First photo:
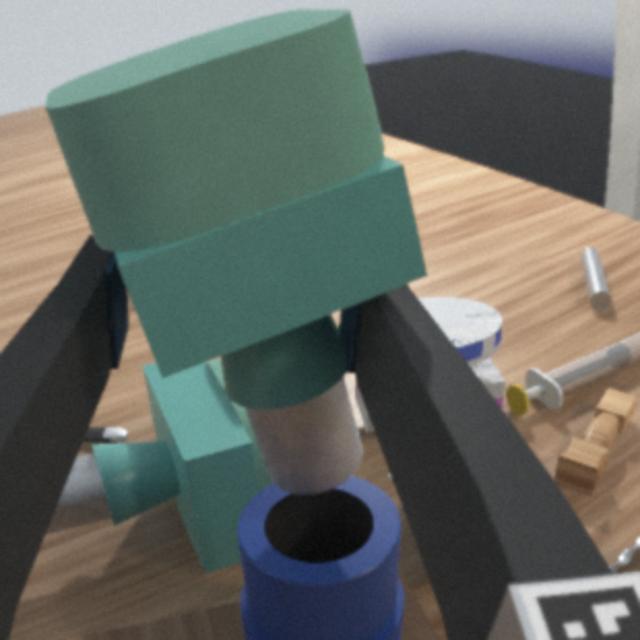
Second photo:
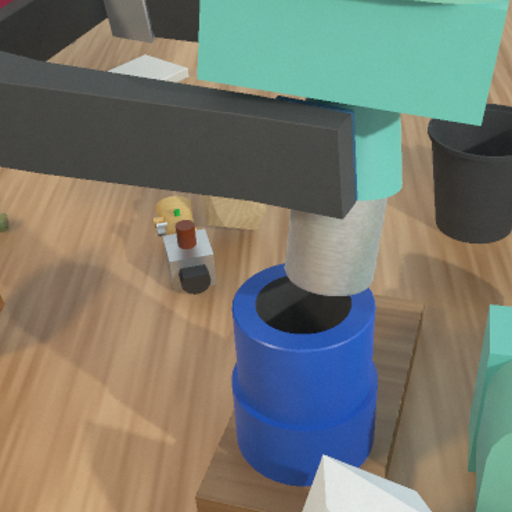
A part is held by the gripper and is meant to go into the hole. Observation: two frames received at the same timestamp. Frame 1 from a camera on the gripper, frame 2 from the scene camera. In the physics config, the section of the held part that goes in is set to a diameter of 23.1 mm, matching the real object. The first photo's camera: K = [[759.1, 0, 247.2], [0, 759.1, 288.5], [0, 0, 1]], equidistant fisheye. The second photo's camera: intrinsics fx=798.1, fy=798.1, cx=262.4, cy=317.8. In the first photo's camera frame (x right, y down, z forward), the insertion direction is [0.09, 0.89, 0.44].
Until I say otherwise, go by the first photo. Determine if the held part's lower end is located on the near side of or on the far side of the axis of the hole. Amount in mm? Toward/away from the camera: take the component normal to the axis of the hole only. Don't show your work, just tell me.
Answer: Far side, 7.8 mm

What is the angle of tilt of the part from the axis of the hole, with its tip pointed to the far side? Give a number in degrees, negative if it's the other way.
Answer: -1

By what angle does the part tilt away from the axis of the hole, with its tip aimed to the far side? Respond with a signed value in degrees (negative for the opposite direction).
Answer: -1

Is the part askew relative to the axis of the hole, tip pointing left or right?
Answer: Right

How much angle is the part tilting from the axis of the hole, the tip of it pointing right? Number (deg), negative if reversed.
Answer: 11
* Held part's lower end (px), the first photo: (316, 463)
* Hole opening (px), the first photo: (318, 523)
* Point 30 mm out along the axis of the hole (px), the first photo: (314, 423)
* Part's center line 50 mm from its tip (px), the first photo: (258, 277)
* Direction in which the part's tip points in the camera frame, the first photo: [0.28, 0.87, 0.40]
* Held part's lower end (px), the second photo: (328, 275)
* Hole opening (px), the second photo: (303, 302)
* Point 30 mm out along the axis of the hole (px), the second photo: (301, 208)
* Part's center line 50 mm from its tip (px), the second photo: (356, 80)
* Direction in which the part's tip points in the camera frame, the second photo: [-0.08, 0.85, 0.52]
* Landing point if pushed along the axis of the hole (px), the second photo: (328, 312)
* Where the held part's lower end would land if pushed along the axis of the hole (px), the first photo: (318, 501)

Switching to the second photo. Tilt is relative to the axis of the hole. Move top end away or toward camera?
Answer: toward

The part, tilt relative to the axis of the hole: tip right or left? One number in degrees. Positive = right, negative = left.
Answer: -7

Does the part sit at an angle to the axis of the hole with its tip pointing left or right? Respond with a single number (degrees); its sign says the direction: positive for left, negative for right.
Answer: 7
